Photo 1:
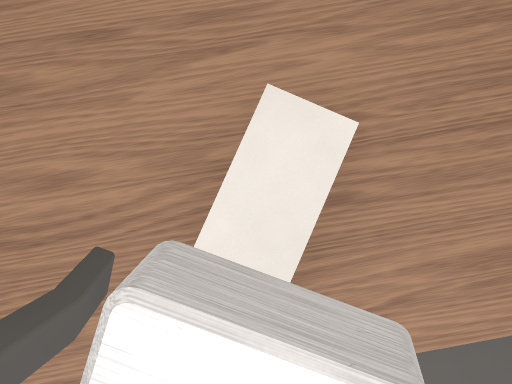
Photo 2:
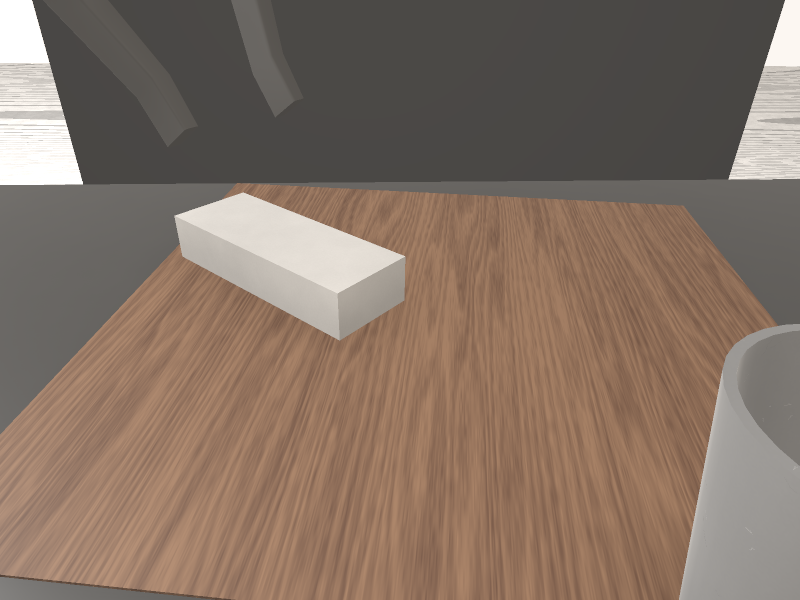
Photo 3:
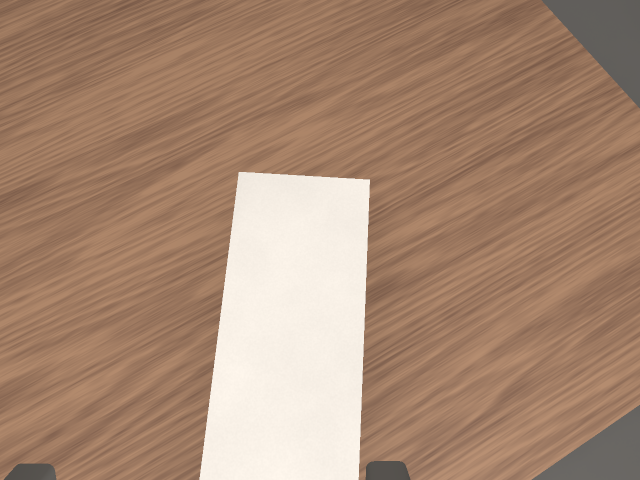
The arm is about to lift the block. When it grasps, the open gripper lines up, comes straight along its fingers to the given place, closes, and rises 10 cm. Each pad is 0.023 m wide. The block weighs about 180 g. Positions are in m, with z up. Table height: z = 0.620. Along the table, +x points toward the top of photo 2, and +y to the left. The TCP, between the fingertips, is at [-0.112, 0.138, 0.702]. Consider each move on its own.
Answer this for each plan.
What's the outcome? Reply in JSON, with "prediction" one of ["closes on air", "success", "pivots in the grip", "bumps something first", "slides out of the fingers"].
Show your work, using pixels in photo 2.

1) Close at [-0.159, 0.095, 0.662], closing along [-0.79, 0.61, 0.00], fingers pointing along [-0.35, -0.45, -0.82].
Open fingertips: [257, 242] and [350, 202]
Their height above the table: 0.042 m
Way in: clear.
Between the pads: nothing. They close 0.009 m short of it.
Answer: {"prediction": "closes on air"}

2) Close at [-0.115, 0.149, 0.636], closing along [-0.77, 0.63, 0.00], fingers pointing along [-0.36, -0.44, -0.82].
Open fingertips: [186, 246] and [278, 211]
Their height above the table: 0.016 m
Way in: clear.
The fingers overlap it by 0.021 m from their tips.
Width at the pads: 0.051 m
Once gripped, the pads press on it head-on.
Weight: about 180 g
Center of mass: [284, 256]
The pads can hold that.
Answer: {"prediction": "success"}

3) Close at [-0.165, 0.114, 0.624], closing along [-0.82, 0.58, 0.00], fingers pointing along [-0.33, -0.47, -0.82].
Open fingertips: [230, 313] and [319, 263]
Their height above the table: 0.004 m
Way in: a finger hits the block at [281, 213].
Answer: {"prediction": "bumps something first"}
